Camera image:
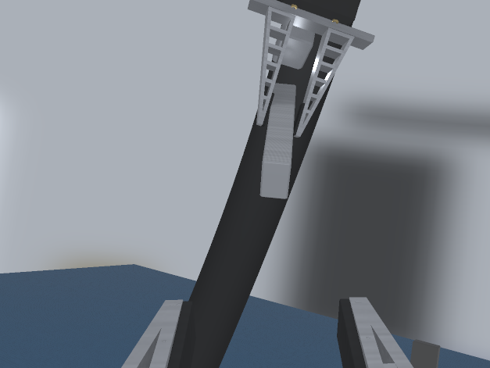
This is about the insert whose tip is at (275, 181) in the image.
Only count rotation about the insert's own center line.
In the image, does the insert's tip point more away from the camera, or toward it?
toward

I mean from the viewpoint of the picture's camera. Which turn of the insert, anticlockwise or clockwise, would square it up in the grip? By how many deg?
14° clockwise

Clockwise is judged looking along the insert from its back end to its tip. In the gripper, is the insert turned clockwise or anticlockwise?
clockwise

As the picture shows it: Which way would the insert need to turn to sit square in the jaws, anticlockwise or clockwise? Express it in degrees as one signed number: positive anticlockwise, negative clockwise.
-14

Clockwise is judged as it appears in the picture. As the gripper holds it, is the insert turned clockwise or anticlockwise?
anticlockwise
